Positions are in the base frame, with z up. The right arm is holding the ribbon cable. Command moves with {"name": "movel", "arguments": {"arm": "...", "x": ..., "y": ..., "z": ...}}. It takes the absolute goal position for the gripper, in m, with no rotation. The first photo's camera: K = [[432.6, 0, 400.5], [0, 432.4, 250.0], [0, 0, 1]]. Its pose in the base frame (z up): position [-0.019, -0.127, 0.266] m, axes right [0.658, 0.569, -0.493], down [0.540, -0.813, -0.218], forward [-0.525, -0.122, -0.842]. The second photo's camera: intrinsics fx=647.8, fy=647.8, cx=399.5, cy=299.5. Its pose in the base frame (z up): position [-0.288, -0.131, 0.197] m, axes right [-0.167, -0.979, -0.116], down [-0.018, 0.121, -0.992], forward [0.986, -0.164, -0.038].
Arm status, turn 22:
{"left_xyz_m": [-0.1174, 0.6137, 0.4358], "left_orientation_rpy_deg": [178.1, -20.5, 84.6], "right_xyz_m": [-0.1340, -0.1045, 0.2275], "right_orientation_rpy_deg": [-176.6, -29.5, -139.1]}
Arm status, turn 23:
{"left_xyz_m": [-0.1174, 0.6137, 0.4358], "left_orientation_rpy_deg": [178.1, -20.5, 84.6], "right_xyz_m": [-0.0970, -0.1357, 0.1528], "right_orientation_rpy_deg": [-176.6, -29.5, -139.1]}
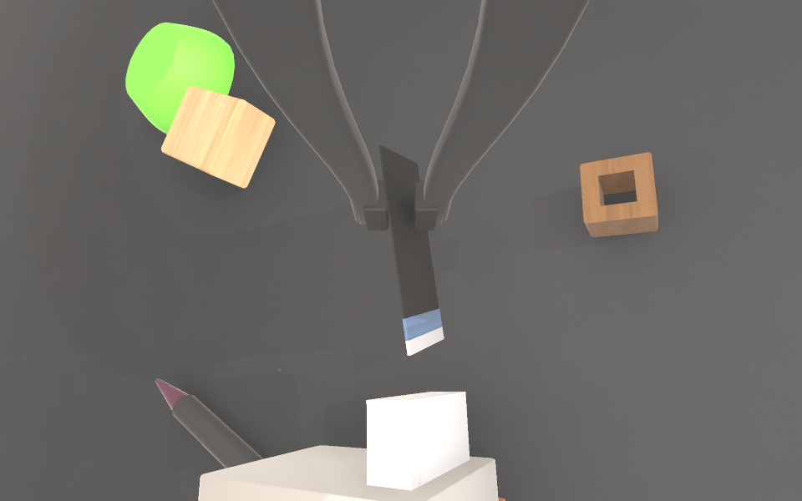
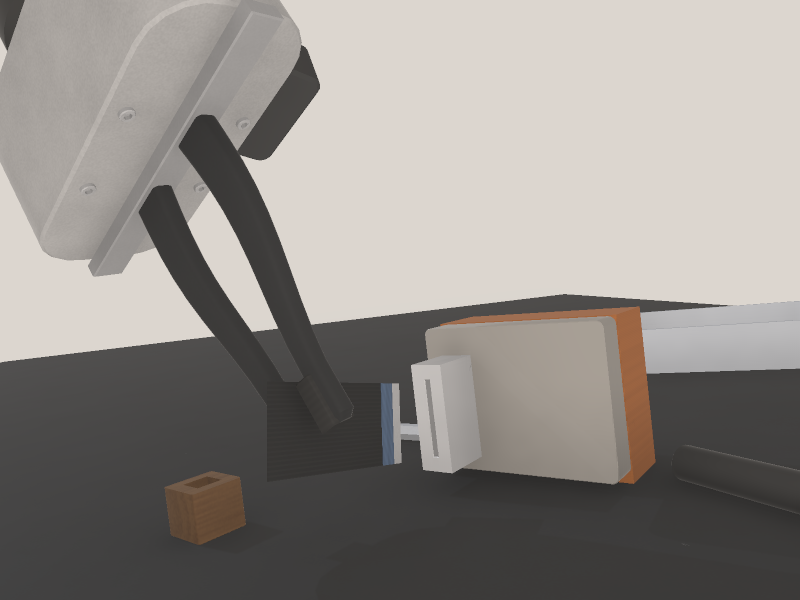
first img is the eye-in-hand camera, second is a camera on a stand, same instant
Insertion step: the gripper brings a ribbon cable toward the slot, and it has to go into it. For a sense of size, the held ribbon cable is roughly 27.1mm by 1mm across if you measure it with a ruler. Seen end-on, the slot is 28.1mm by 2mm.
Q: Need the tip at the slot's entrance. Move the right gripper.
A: {"name": "movel", "arguments": {"arm": "right", "x": -0.0902, "y": -0.1485, "z": 0.1510}}
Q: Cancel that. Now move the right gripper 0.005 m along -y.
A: {"name": "movel", "arguments": {"arm": "right", "x": -0.0970, "y": -0.1407, "z": 0.1528}}
